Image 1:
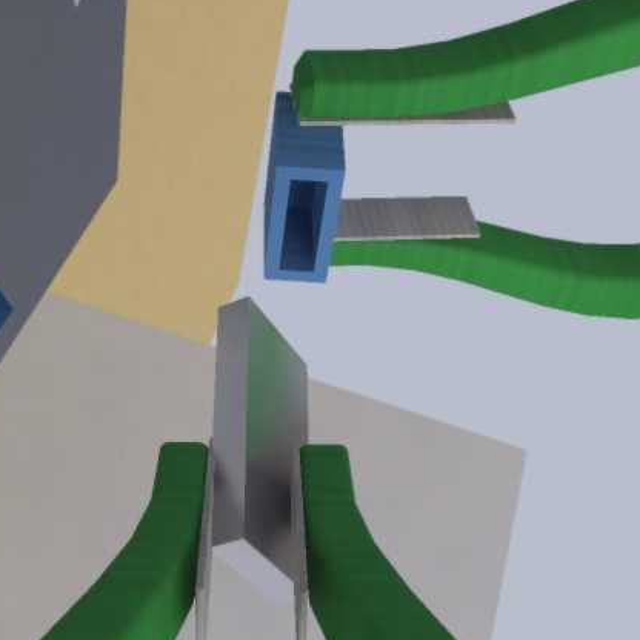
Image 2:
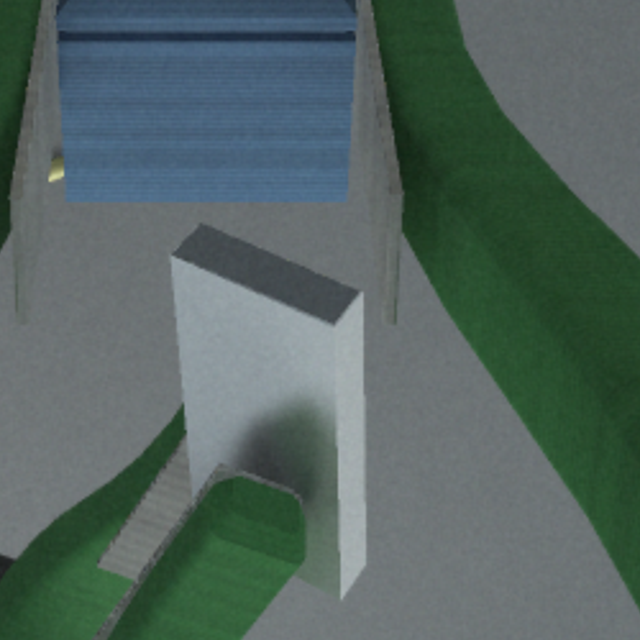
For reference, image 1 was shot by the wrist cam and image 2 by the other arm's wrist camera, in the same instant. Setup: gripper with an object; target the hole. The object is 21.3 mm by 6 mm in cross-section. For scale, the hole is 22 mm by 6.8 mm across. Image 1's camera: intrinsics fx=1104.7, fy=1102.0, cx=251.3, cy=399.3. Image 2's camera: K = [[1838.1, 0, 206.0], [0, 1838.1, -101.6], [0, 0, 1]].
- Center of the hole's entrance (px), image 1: (302, 227)
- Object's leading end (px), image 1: (264, 336)
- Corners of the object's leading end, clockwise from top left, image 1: (218, 306), (248, 294), (307, 364), (277, 374)
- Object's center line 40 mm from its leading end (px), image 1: (262, 533)
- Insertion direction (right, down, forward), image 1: [0.01, -0.76, 0.64]
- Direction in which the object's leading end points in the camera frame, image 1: [0.01, -0.80, 0.60]
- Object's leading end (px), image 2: (264, 271)
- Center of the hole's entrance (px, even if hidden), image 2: (206, 160)
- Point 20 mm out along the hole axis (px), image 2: (206, 302)
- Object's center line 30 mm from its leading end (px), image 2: (274, 453)
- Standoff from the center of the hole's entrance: 22 mm
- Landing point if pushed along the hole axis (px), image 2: (268, 117)
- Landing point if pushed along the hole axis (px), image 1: (264, 251)
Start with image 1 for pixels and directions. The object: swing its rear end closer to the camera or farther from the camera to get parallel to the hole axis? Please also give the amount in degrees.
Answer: Closer, 3°
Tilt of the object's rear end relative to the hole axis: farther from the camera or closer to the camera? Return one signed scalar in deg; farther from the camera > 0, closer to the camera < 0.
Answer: 3
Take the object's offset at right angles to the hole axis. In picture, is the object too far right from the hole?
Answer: No
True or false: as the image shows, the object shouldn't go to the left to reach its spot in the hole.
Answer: True
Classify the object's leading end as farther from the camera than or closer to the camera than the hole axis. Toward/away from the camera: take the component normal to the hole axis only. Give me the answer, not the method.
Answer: Farther
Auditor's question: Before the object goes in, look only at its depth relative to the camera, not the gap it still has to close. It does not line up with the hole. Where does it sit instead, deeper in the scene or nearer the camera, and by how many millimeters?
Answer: Deeper in the scene, 6 mm
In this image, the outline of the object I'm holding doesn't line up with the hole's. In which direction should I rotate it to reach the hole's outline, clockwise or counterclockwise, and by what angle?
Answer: Clockwise, 34°.
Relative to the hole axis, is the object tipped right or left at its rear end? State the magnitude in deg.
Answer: 0°
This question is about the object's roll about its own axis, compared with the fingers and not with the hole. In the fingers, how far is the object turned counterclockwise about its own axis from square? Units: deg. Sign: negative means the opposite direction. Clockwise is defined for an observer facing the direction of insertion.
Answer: 30
